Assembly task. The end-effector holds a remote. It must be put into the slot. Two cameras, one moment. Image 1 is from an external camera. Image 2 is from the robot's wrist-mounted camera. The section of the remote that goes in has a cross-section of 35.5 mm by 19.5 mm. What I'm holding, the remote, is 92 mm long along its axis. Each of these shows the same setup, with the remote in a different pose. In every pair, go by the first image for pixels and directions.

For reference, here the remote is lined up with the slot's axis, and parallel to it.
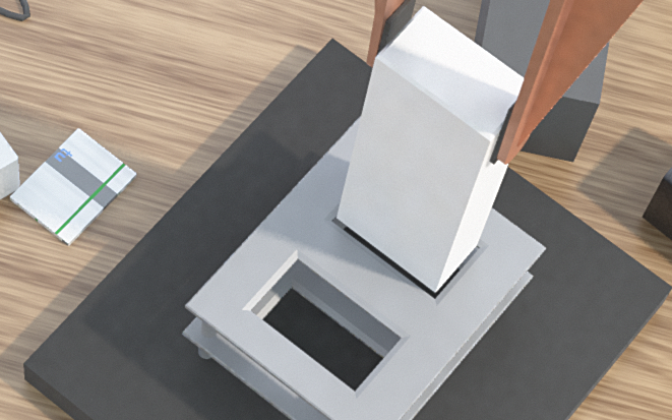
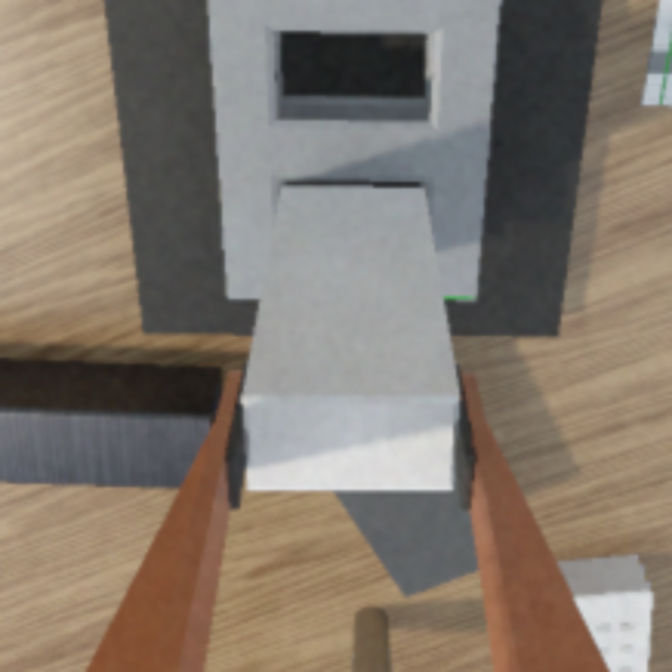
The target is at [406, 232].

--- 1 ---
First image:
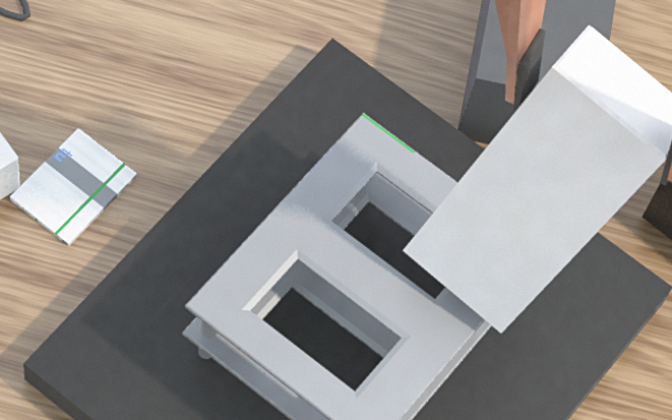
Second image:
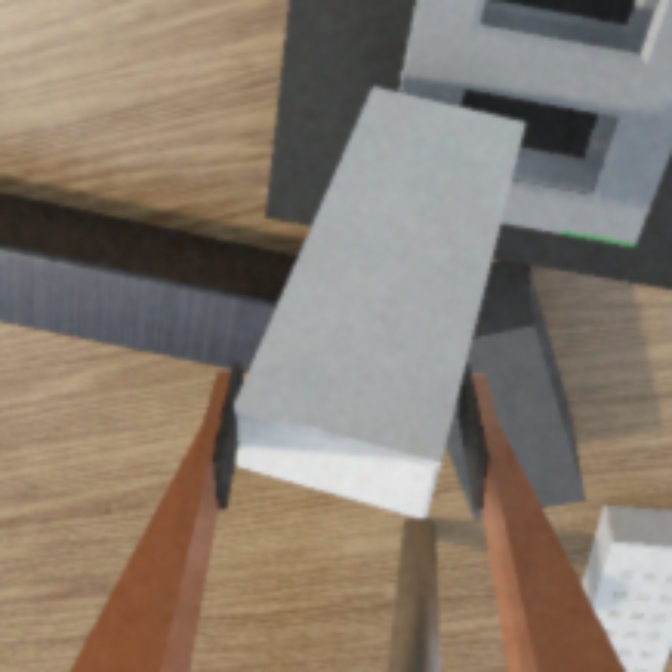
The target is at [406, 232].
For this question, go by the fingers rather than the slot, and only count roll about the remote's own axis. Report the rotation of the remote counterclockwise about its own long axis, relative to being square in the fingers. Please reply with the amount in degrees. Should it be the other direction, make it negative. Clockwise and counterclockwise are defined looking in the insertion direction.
-4
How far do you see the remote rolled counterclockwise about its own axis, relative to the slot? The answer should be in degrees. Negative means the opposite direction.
2
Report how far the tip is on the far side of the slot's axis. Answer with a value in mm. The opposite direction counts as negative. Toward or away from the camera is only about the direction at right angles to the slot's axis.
-8.0

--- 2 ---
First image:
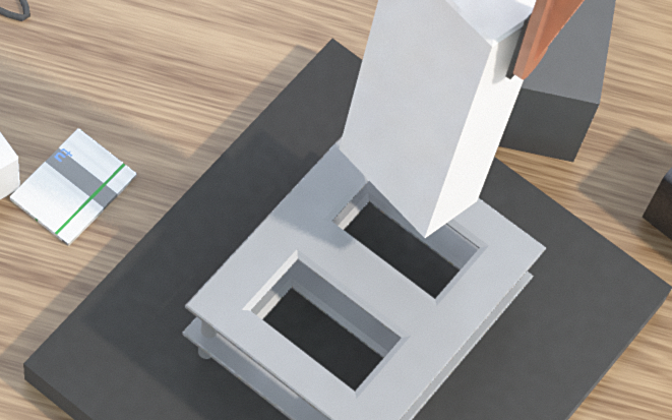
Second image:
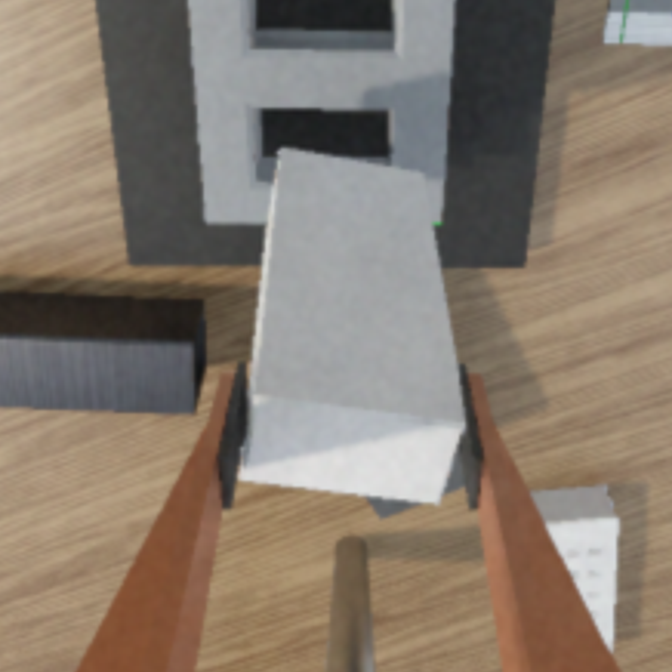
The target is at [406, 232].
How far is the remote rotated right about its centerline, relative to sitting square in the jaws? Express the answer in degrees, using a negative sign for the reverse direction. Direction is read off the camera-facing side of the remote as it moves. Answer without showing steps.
-11
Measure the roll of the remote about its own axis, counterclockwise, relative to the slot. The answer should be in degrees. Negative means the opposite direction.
-11
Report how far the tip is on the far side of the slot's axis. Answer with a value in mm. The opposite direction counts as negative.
5.4

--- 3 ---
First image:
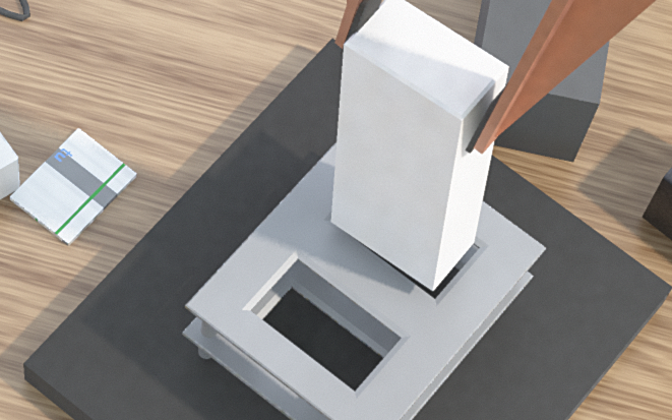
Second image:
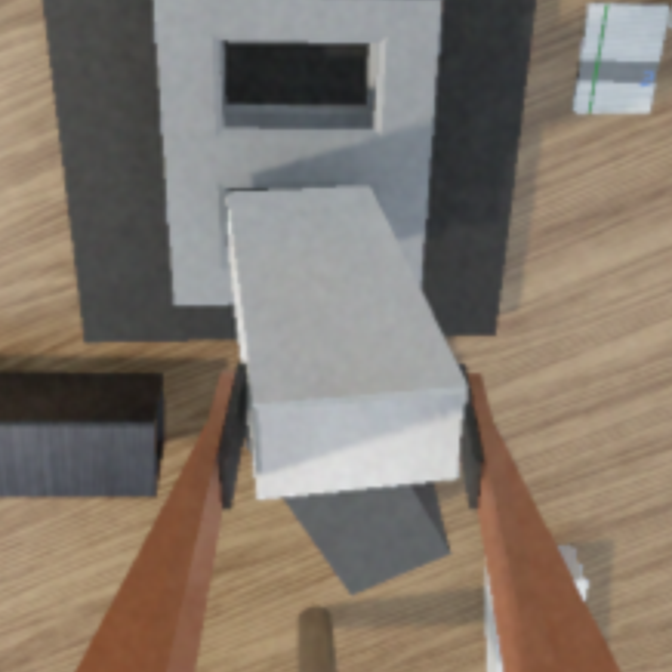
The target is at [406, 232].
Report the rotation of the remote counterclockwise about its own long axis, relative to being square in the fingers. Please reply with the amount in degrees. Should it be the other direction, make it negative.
-1
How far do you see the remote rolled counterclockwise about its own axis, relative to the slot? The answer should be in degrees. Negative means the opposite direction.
1
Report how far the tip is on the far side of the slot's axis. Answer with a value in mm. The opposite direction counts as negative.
-3.0
